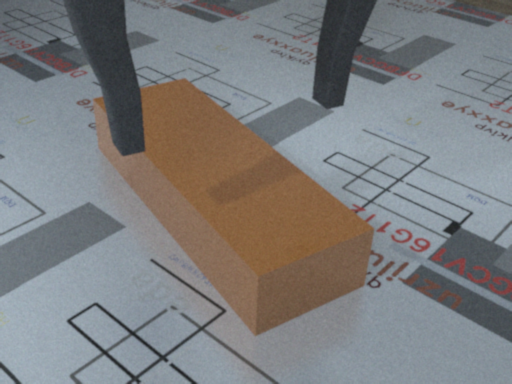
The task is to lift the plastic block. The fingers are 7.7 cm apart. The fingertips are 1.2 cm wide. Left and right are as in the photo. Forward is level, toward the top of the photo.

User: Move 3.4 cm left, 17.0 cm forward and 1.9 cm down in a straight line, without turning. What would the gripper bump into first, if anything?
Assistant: Nothing
